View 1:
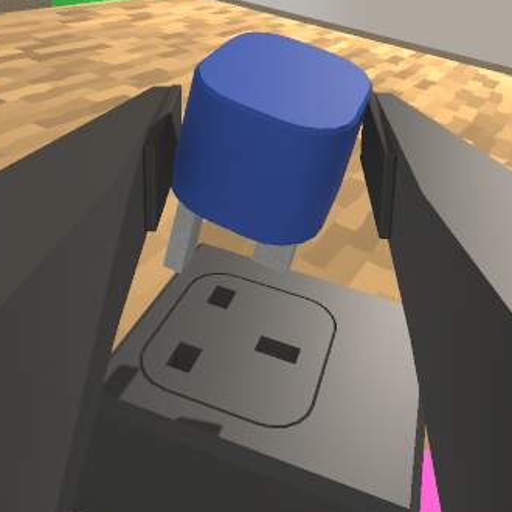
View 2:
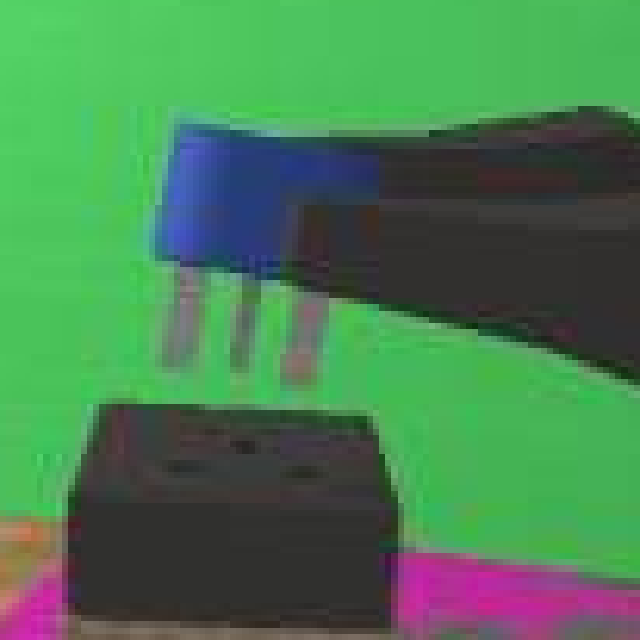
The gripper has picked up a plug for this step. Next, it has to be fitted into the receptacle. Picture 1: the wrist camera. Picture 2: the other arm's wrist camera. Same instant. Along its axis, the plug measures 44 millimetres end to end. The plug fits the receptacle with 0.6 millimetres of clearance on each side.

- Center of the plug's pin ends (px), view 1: (239, 250)
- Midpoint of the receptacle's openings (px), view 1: (244, 338)
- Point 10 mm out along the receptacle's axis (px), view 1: (251, 297)
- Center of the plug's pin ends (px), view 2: (236, 372)
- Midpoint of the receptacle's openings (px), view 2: (246, 456)
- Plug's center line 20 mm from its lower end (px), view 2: (256, 267)
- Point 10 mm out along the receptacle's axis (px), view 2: (249, 407)
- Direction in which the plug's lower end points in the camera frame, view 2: [-0.20, 0.96, 0.18]
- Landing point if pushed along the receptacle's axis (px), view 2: (231, 463)
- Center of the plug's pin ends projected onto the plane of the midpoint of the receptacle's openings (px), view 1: (227, 322)
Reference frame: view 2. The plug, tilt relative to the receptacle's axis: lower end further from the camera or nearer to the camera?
Nearer
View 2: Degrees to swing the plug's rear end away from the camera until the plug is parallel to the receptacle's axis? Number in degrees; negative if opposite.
-7.7
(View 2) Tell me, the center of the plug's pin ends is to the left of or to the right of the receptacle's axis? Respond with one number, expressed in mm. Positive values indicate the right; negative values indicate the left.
-2.9
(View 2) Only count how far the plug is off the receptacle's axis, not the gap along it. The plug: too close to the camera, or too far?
Too close
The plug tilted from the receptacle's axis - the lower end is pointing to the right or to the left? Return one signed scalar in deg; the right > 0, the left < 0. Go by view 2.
-6.8
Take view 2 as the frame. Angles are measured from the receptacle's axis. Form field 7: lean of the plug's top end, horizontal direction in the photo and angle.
Right, 6.8°
